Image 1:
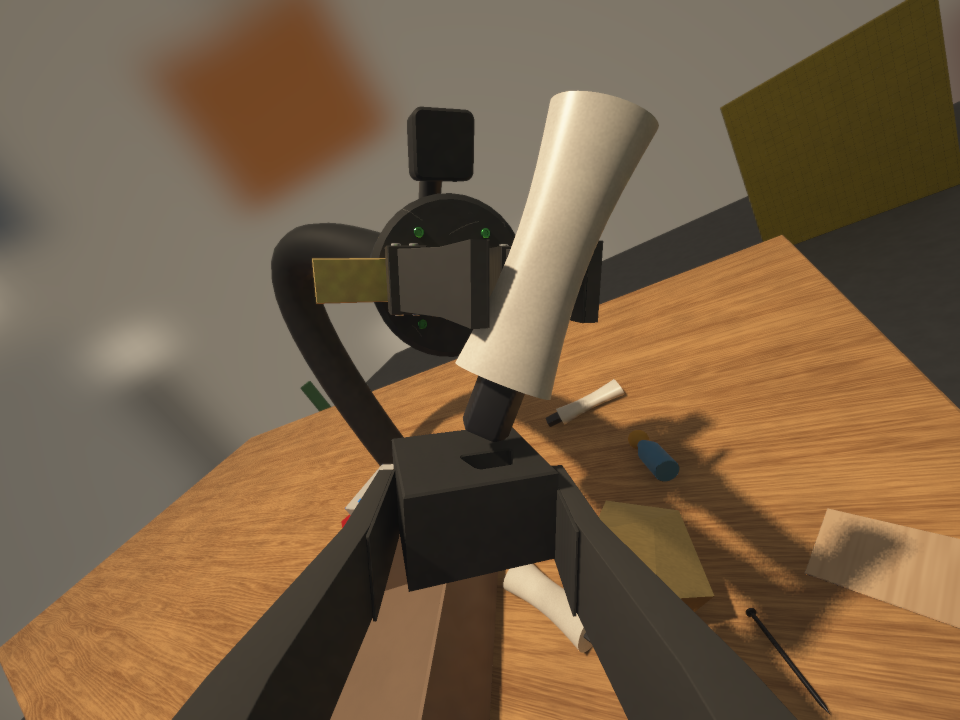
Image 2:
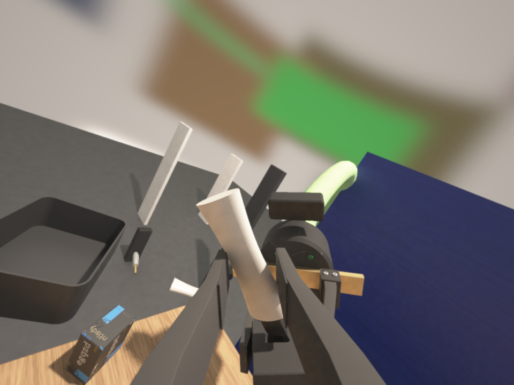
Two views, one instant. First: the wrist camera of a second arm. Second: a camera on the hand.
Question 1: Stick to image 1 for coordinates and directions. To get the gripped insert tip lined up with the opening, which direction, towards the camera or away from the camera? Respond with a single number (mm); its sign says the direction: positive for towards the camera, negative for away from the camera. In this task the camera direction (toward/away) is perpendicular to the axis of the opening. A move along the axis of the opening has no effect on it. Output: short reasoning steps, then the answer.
Image 1: tip at (481, 433), opening at (490, 458)
Image 2: tip at (279, 330), opening at (275, 335)
Let g be the gap along the axis, d the offset away from image 1's camera, and s the offset to the right in image 1
s ≈ -2.5 mm
In image 1 it looks 7.1 mm out along the axis: 0.89 g + 0.46 d + 0.01 s = 7.1
In image 2 it looks 2.9 mm out along the axis: 0.69 g - 0.71 d + 0.13 s = 2.9
Solving: g = 6.9 mm, d = 2.2 mm
Answer: 2.2
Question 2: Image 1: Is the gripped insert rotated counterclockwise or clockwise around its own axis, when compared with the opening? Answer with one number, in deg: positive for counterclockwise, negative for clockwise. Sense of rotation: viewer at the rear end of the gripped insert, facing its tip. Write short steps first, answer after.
Across its tip, its midline runs from (461, 424) to (502, 442)
Matched to the opening, that would run from (461, 428) to (501, 438)
So it's rolled about 29° clockwise
Answer: -29
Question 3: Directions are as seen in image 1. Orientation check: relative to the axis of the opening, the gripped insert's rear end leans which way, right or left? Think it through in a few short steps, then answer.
Tip at (481, 433)
50 mm back along its center line: (545, 267)
If it were straight, that would be at (480, 254)
The difference has a component of 66.2 px right
At about 3.77 px/mm, that's 66.2 / 3.77 = 17.6 mm
Its rear end leans asin(17.6 / 50) = 21° that way, so its tip points left
Answer: Right
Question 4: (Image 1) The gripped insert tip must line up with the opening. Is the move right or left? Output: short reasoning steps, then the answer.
Tip at (481, 433), opening at (490, 458)
Gap along the axis ≈ 6.9 mm
Pushed straight in, it lands at (482, 455)
Its miss has a component of 8.5 px left
Scale that way ≈ 3.45 px/mm
Offset = 8.5 / 3.45 = 2.5 mm
Answer: Right
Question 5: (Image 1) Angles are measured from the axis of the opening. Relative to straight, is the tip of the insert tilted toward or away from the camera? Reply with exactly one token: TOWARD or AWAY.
TOWARD
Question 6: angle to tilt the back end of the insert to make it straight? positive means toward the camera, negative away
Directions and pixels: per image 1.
+7°
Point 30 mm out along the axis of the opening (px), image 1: (490, 356)
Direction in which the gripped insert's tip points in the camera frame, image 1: [-0.34, 0.93, 0.11]
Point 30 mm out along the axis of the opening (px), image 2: (275, 293)
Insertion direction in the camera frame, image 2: [0.02, 0.98, 0.20]
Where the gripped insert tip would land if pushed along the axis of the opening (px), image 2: (279, 339)
